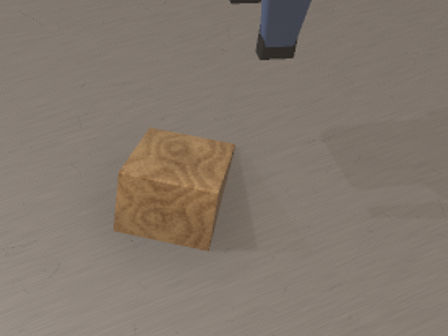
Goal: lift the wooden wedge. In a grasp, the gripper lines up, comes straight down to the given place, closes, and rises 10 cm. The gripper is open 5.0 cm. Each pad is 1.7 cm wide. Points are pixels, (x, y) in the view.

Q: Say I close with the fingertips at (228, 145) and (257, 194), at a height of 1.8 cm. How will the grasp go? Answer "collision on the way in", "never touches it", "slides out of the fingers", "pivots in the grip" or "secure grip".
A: slides out of the fingers
